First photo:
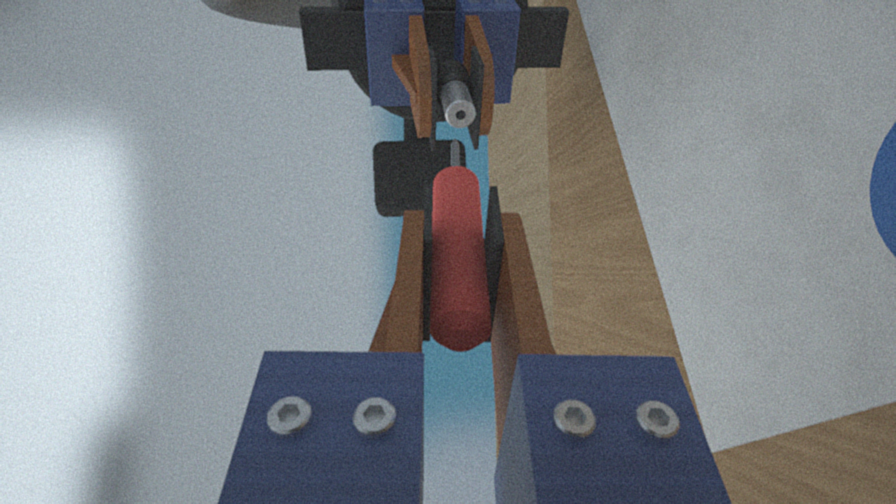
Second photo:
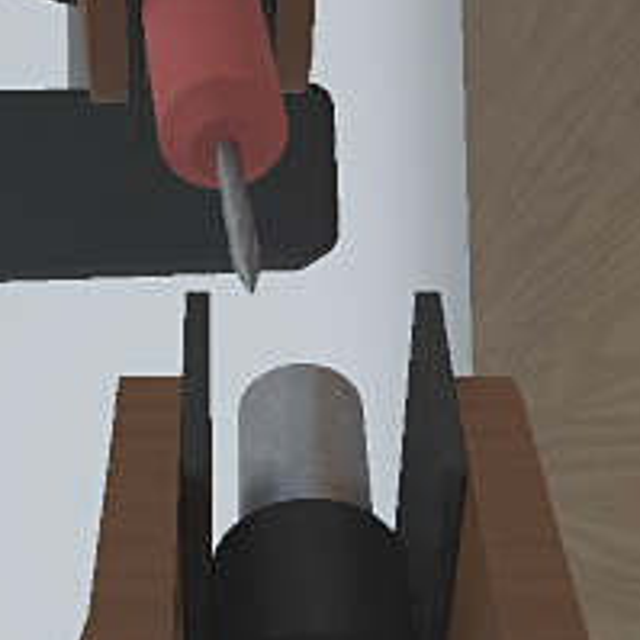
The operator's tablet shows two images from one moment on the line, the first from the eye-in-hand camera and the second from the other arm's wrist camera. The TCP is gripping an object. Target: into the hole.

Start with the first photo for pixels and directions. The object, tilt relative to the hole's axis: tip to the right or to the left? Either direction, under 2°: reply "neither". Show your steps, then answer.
Tip at (454, 138)
50 mm back along its center line: (459, 304)
If it were straight, that would be at (493, 292)
The difference has a component of 35.7 px to the left
At about 6.45 px/mm, that's 35.7 / 6.45 = 5.5 mm
Its back end leans asin(5.5 / 50) = 6° that way, so its tip points to the right
Final answer: right
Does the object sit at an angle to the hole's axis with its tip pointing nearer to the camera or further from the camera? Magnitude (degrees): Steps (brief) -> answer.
If it were straight, the object would be seen about 29° from end-on
It's seen about 30° from end-on
Its back end leans 30 - 29 = 1° further from the camera, so its tip points nearer to the camera
Final answer: 1° nearer
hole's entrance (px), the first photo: (460, 115)
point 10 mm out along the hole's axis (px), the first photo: (466, 134)
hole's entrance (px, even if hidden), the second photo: (300, 408)
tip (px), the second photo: (252, 292)
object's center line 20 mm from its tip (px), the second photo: (221, 119)
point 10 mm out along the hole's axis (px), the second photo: (295, 308)
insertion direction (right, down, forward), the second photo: [0.00, 0.67, -0.75]
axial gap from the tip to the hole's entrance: 10.8 mm
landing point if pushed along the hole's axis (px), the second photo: (254, 400)
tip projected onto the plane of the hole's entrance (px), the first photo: (449, 117)
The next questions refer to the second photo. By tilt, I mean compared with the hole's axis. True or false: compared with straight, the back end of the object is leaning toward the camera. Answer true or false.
true
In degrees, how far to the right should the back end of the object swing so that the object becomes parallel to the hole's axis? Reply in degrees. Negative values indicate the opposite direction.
6
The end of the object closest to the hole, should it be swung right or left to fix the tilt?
It should be swung left.
